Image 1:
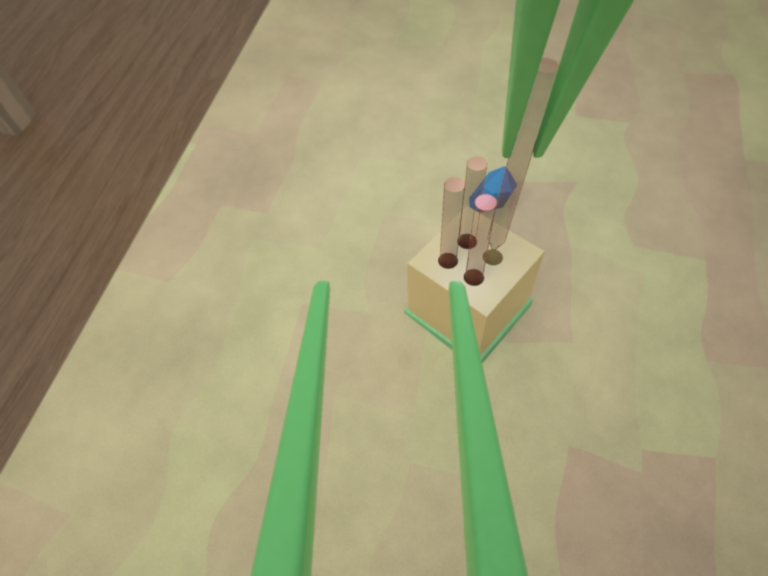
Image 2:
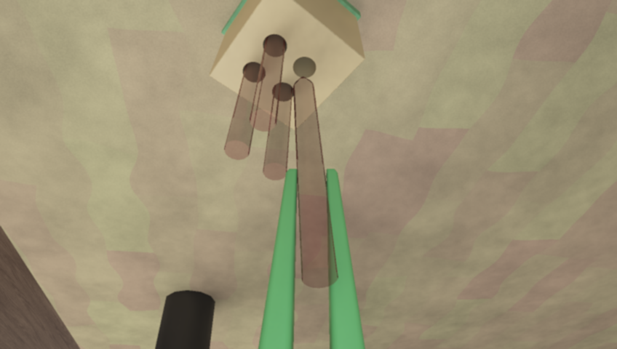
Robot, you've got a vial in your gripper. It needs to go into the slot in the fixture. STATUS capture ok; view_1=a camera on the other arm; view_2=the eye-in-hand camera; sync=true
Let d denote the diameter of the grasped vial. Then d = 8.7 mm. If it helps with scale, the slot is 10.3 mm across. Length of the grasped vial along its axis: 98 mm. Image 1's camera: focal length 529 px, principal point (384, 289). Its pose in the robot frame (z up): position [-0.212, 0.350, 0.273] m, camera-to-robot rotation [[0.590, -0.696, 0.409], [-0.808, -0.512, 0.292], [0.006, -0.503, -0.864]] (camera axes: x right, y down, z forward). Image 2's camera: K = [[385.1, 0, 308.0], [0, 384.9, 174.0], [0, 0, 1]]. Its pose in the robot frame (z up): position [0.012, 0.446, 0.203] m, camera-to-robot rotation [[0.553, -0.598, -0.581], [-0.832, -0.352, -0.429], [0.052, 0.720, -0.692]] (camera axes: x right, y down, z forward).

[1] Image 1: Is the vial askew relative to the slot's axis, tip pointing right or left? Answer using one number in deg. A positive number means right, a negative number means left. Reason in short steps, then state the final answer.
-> Tip at (493, 248)
50 mm back along its center line: (515, 172)
If it were straight, that would be at (508, 174)
The difference has a component of 6.4 px right
At about 2.48 px/mm, that's 6.4 / 2.48 = 2.6 mm
Its tail end leans asin(2.6 / 50) = 3° that way, so its tip points left
Final answer: -3

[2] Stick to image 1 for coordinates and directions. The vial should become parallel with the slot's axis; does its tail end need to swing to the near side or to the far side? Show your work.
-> If it were straight, the vial would be seen about 38° from end-on
It's seen about 40° from end-on
Its tail end leans 40 - 38 = 2° to the far side, so its tip points to the near side
Final answer: near side

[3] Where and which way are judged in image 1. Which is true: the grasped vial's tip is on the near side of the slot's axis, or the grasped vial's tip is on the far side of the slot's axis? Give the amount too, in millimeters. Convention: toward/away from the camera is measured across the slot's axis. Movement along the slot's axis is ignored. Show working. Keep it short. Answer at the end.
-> Image 1: tip at (493, 248), slot at (492, 257)
Image 2: tip at (302, 78), slot at (304, 67)
Let g be the gap along the axis, d the offset away from image 1's camera, and s the offset to the right in image 1
s ≈ -0.4 mm
In image 1 it looks 4.1 mm out along the axis: 0.6 g + 0.8 d = 4.1
In image 2 it looks 4.6 mm out along the axis: 0.47 g - 0.87 d + 0.16 s = 4.6
Solving: g = 8.1 mm, d = -1.0 mm
Final answer: near side, 1.0 mm
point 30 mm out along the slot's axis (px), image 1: (500, 218)
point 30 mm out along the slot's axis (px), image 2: (303, 105)
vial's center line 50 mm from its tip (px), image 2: (309, 151)
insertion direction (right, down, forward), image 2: [0.01, -0.69, 0.73]
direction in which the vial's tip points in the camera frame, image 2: [-0.05, -0.67, 0.74]
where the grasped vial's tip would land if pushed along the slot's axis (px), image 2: (303, 69)
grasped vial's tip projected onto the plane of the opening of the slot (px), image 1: (491, 258)
